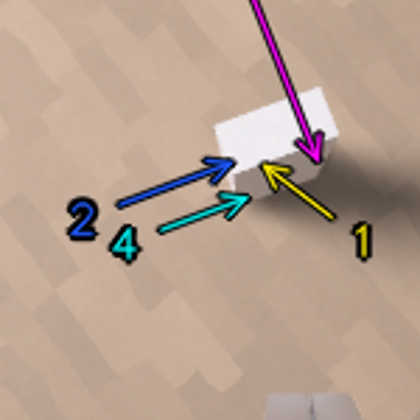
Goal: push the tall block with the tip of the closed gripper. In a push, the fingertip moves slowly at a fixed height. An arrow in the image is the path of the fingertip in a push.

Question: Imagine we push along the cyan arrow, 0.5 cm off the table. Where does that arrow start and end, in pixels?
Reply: From (161, 230) to (245, 198)

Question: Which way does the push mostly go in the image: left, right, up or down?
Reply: right

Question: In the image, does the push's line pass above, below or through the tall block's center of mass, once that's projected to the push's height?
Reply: Below it

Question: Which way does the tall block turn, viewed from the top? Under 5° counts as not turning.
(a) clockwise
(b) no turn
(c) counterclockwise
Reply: c
